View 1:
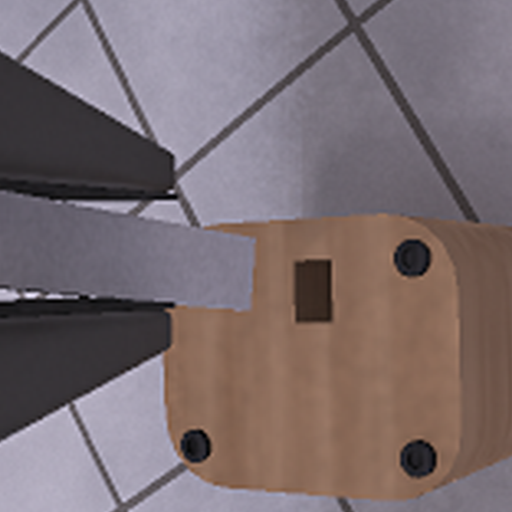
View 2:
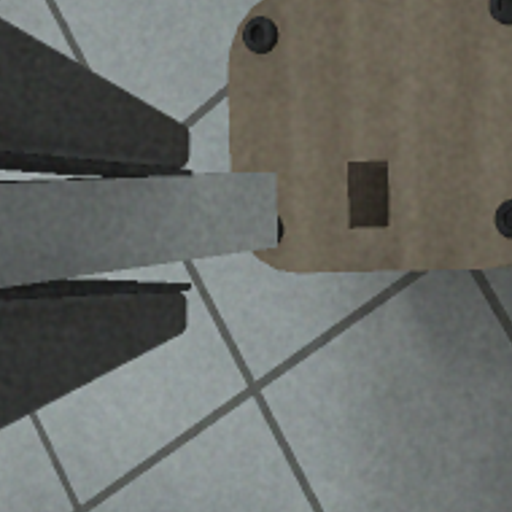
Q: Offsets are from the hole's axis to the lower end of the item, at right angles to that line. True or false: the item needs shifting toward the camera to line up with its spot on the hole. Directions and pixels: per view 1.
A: False

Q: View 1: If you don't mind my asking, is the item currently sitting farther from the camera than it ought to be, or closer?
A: closer

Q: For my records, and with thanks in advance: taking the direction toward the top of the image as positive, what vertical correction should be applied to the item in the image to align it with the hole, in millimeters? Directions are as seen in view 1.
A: -2.3 mm

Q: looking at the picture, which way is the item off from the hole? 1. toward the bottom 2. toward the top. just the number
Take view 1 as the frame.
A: 2

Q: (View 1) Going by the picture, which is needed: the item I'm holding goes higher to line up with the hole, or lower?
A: lower

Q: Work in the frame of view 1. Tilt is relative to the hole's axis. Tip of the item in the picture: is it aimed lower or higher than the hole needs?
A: lower

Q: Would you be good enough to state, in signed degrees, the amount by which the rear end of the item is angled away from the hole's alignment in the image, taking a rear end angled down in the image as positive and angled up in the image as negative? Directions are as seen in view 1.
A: -5°
